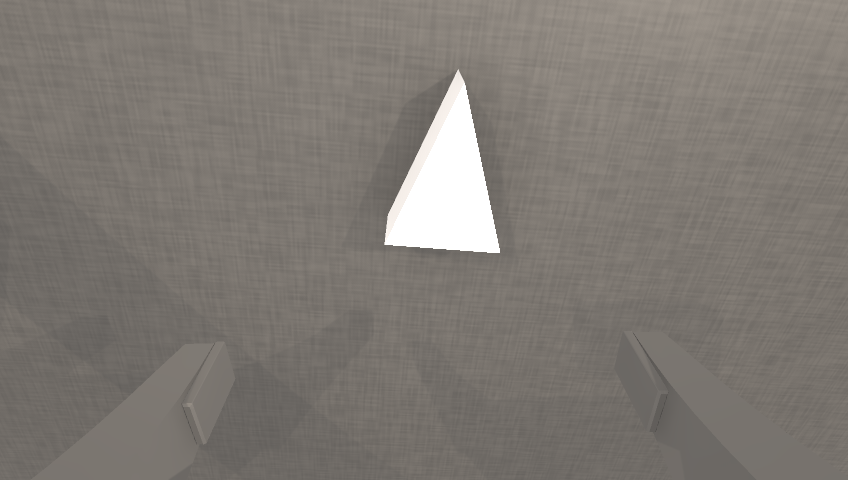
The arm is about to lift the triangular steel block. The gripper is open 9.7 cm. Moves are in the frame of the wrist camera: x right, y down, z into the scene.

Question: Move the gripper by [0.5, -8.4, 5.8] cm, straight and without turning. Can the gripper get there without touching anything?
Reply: Yes.

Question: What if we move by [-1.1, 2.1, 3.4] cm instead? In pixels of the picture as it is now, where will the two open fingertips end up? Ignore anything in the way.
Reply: [239, 399] and [539, 391]

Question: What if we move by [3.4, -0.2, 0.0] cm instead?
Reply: [364, 353] and [751, 342]

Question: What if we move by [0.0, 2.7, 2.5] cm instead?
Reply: [265, 428] and [583, 419]

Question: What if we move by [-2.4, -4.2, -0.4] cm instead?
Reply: [124, 190] and [524, 180]
